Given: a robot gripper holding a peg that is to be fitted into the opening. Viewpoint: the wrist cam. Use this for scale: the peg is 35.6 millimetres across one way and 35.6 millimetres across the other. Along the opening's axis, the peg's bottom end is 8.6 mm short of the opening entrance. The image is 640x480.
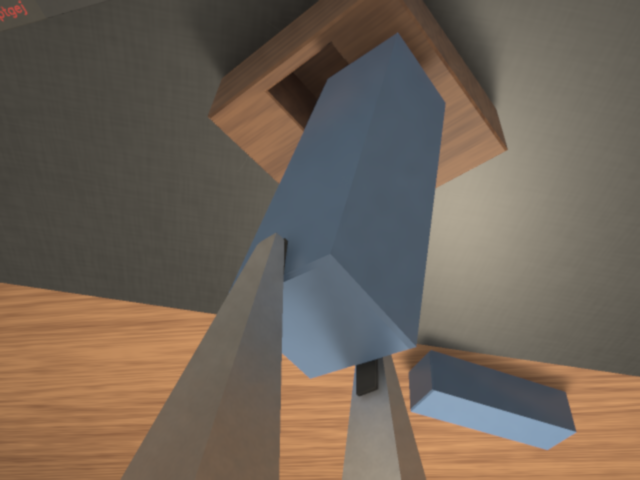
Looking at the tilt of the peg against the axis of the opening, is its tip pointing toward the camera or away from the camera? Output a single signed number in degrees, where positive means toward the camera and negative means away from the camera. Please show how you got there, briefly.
If it were straight, the peg would be seen about 30° from end-on
It's seen about 28° from end-on
Its rear end leans 30 - 28 = 2° toward the camera, so its tip points away from the camera
Final answer: -2
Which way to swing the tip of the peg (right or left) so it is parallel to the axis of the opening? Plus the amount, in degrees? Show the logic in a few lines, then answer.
Tip at (386, 89)
50 mm back along its center line: (368, 154)
If it were straight, that would be at (389, 160)
The difference has a component of 21.3 px left
At about 2.8 px/mm, that's 21.3 / 2.8 = 7.6 mm
Its rear end leans asin(7.6 / 50) = 9° that way, so its tip points right
Final answer: Left, 9 degrees
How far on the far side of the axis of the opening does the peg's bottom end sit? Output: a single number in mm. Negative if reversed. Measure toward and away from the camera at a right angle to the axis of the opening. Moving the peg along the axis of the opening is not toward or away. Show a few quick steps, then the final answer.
Tip at (386, 89), opening at (324, 98)
Gap along the axis ≈ 8.6 mm
Pushed straight in, it lands at (386, 79)
Its miss has a component of 21.4 px toward the camera
Scale that way ≈ 2.05 px/mm
Offset = 21.4 / 2.05 = 10.4 mm
Final answer: -10.4
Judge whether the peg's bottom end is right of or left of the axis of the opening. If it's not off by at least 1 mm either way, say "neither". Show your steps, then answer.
Tip at (386, 89), opening at (324, 98)
Gap along the axis ≈ 8.6 mm
Pushed straight in, it lands at (386, 79)
Its miss has a component of 60.7 px right
Scale that way ≈ 2.28 px/mm
Offset = 60.7 / 2.28 = 26.6 mm
Final answer: Right
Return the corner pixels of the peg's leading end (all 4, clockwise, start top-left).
(332, 78), (397, 35), (441, 100), (377, 136)
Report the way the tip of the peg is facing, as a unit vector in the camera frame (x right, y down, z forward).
[0.21, -0.65, 0.73]
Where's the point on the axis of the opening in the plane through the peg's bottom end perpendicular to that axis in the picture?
(323, 108)
